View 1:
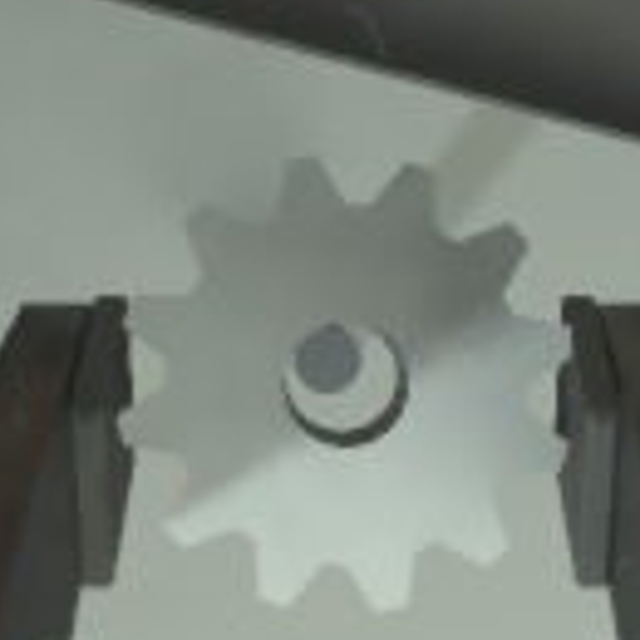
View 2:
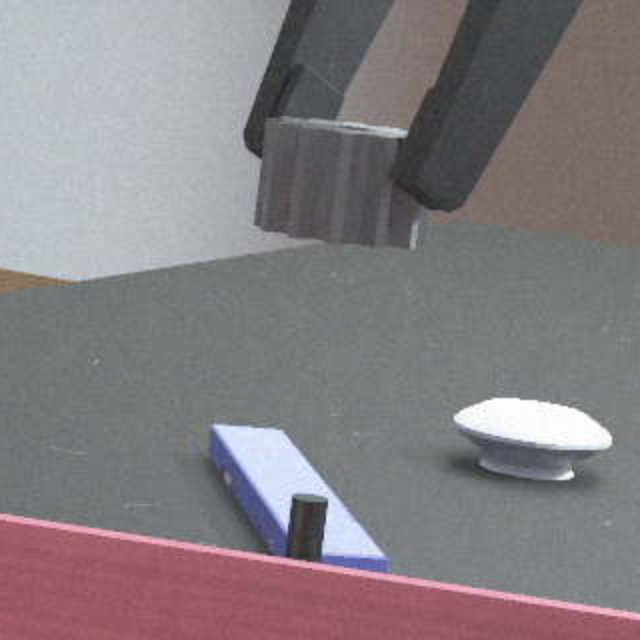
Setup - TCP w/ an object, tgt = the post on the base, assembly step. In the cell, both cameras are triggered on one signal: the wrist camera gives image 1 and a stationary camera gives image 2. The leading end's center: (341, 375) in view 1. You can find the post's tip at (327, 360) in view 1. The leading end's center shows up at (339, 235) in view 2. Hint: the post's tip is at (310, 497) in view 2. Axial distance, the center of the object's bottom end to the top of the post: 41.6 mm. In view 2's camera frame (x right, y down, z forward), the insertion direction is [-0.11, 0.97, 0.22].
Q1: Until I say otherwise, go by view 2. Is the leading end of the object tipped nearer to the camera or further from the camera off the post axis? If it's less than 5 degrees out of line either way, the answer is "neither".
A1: neither

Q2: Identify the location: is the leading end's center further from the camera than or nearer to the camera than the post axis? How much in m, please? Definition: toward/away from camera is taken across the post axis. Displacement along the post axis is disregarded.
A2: 0.000 m
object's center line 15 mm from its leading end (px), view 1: (345, 384)
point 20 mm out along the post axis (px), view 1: (330, 367)
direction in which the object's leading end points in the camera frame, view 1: [-0.02, -0.04, 1.00]
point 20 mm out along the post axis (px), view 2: (325, 373)
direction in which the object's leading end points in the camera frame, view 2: [-0.11, 0.97, 0.22]
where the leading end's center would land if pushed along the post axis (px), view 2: (307, 497)
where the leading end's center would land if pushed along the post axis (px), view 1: (332, 357)
